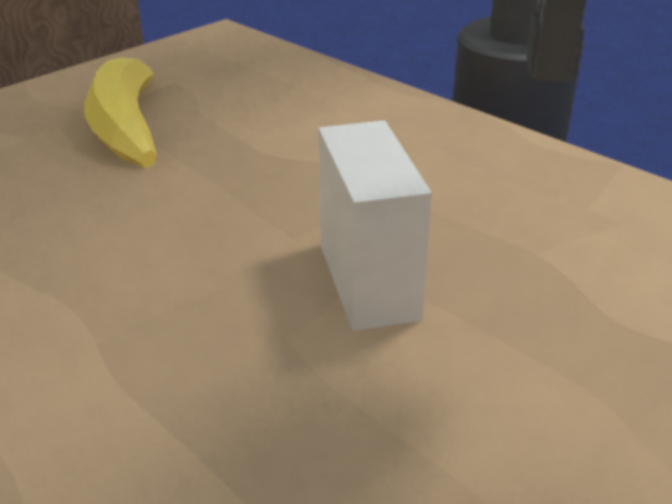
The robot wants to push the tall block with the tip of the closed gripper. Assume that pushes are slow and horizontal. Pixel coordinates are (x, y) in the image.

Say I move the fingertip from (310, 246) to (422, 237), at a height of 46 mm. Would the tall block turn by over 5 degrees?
Yes
